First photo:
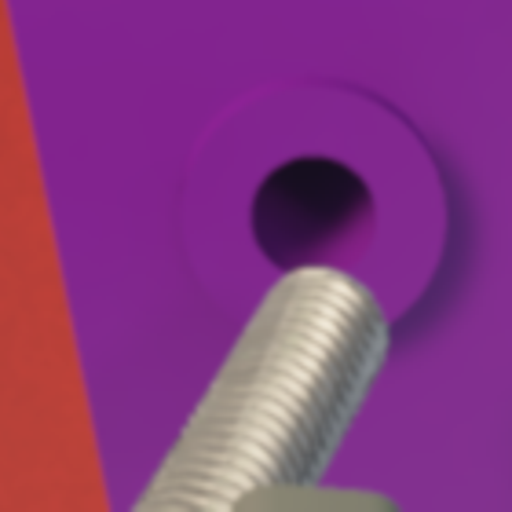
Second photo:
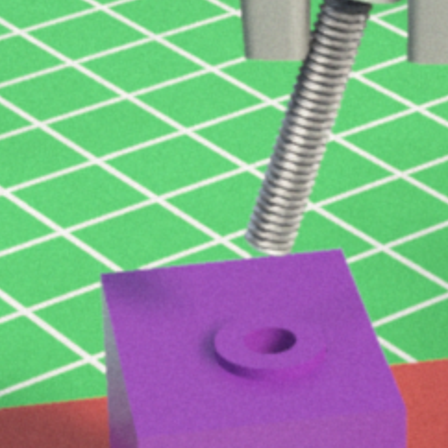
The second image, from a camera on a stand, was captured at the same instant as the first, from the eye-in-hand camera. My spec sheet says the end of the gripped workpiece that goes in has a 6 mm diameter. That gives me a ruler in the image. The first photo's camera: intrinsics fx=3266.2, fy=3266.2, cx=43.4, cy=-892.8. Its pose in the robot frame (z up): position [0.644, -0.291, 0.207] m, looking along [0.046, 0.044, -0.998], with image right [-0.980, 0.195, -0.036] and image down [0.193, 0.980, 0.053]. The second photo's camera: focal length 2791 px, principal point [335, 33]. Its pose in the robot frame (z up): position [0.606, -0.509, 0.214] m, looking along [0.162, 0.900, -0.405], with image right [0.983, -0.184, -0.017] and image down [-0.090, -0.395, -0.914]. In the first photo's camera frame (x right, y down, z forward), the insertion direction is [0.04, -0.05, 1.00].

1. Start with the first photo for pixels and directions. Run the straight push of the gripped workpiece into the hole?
No. Tilt the gripped workpiece's tail end 18° to the right, pivoting on its tip. Then push it straight in.
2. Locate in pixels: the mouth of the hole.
[313, 217]
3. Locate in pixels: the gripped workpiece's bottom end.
[326, 327]
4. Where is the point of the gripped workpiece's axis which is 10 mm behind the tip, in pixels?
[264, 433]
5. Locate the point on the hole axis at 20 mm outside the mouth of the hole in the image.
[334, 397]
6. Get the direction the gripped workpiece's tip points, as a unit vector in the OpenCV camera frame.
[0.35, -0.10, 0.93]
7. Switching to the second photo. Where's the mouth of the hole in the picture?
[270, 340]
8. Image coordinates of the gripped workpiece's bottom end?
[267, 244]
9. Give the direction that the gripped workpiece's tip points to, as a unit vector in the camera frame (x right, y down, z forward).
[-0.30, 0.89, 0.34]
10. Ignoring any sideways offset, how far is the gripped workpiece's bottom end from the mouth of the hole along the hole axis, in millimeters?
12.8 mm
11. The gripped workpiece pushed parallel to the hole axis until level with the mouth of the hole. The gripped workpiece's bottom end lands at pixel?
[270, 340]
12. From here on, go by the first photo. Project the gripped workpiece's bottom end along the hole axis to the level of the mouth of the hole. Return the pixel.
[313, 217]
